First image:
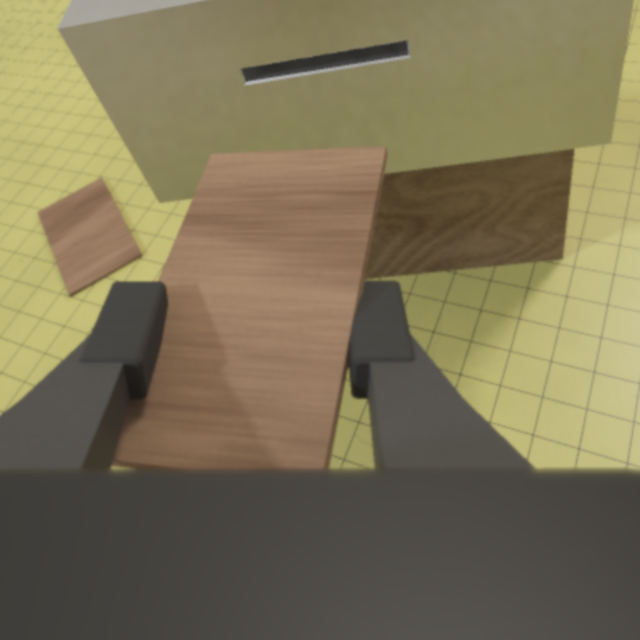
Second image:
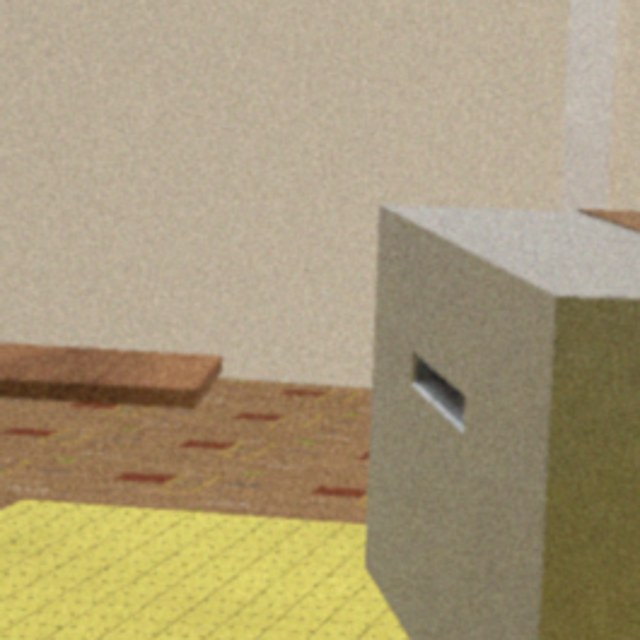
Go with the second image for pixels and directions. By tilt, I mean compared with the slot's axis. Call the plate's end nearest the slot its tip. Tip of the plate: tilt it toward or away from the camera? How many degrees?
Away, 9°
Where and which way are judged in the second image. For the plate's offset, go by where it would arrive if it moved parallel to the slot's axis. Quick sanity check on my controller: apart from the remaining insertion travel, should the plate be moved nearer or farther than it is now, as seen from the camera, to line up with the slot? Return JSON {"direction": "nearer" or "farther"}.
{"direction": "nearer"}
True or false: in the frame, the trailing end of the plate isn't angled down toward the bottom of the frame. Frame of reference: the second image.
True
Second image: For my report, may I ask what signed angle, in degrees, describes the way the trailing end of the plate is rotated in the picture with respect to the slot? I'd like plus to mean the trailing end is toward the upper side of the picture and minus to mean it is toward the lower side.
+3°
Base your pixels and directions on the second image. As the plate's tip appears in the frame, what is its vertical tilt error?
Tip tilted down
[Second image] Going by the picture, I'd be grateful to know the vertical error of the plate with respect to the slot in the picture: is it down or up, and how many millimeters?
Up, 0.7 mm
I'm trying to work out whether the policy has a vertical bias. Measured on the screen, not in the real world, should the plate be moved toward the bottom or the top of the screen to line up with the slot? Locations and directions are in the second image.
Bottom
